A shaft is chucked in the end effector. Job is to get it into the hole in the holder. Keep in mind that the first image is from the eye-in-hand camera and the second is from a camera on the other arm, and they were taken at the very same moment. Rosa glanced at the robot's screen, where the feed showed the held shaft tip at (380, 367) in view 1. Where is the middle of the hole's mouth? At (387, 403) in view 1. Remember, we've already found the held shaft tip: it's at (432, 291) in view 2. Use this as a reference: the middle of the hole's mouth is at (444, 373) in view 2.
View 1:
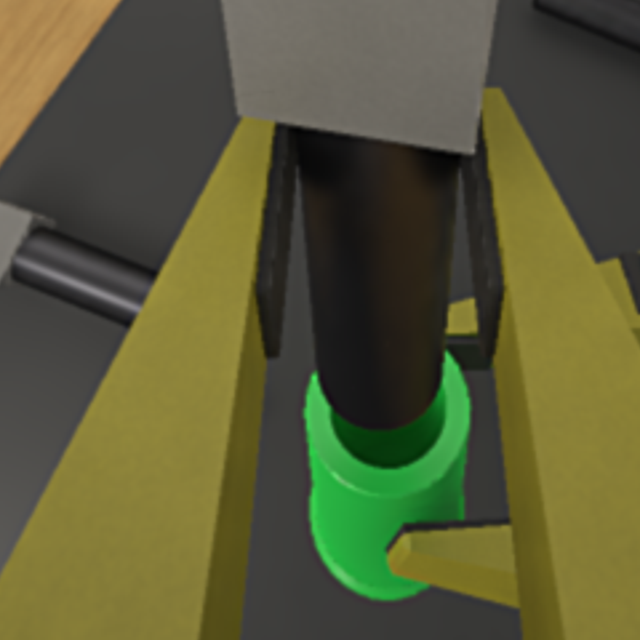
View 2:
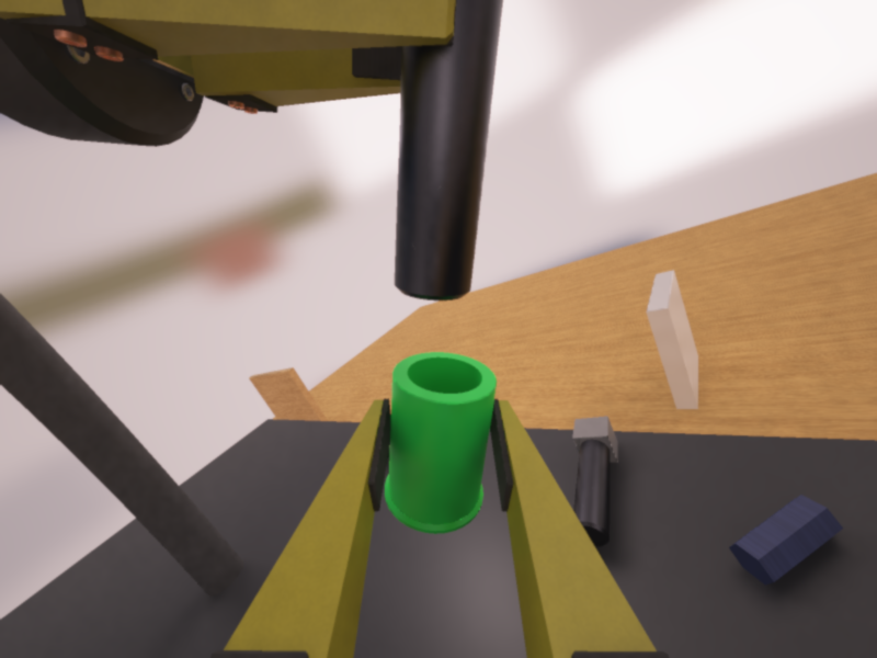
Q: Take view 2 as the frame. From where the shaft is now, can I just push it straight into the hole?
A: Not yet. Shift the shaft 6.7 mm right and 2.2 mm closer to the camera. Then push it straight in.
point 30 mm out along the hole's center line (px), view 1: (388, 330)
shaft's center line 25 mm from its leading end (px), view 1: (379, 295)
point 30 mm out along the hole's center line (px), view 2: (452, 291)
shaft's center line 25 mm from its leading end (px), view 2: (438, 212)
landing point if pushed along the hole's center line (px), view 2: (426, 369)
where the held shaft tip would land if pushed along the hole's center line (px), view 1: (380, 436)
